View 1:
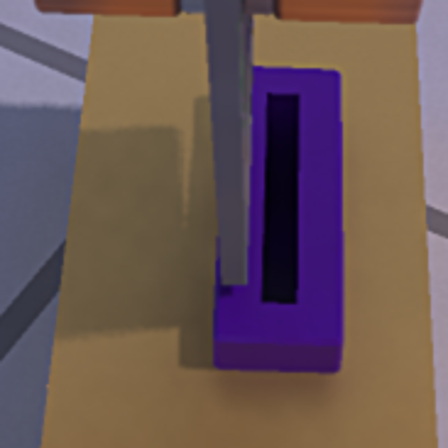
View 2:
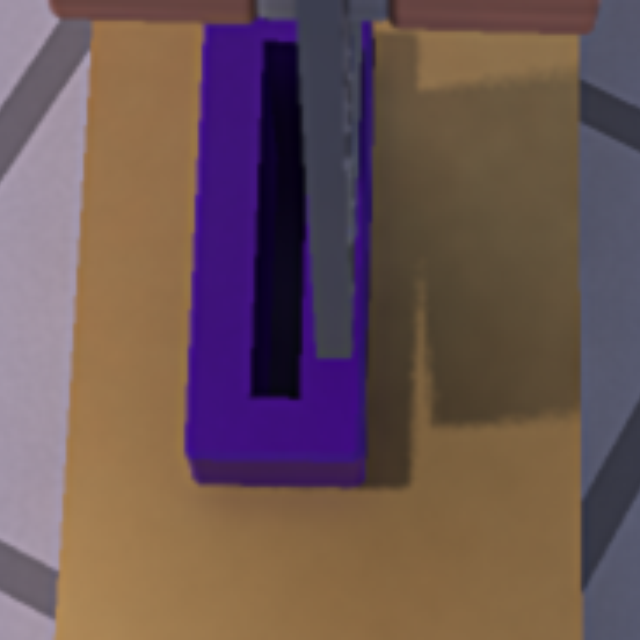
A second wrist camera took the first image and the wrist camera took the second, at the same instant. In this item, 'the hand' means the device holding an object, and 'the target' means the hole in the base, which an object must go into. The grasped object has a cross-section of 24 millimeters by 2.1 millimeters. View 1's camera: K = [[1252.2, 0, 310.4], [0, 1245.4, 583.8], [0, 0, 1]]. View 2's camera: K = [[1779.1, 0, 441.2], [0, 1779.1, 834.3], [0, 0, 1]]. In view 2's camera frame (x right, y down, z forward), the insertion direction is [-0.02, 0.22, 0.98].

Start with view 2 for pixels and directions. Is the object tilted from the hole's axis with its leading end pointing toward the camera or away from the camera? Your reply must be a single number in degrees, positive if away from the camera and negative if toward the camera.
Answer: -7
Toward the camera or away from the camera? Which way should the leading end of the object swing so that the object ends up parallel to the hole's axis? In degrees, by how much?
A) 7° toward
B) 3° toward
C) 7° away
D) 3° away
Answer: C
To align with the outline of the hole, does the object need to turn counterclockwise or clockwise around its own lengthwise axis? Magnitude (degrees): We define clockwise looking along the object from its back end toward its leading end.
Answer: 0°
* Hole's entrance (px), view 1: [281, 193]
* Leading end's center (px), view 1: [238, 167]
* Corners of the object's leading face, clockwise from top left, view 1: [230, 57], [253, 58], [246, 286], [221, 285]
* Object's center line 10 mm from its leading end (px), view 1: [235, 85]
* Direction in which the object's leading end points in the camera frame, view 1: [-0.03, 0.34, 0.94]
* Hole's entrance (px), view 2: [281, 215]
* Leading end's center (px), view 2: [339, 194]
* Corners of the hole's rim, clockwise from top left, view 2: [262, 40], [311, 41], [300, 399], [249, 398]
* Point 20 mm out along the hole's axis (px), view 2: [253, 2]
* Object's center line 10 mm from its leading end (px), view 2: [336, 74]
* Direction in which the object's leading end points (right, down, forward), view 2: [-0.03, 0.34, 0.94]
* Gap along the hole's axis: 3 mm
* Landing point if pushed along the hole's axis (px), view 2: [341, 218]
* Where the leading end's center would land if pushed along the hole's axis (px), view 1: [238, 190]
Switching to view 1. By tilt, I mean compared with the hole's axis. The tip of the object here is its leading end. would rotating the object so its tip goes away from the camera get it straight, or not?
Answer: no
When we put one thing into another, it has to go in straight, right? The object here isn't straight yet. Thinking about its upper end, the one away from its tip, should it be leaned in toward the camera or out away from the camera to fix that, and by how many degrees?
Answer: Out away from the camera, 7 degrees.
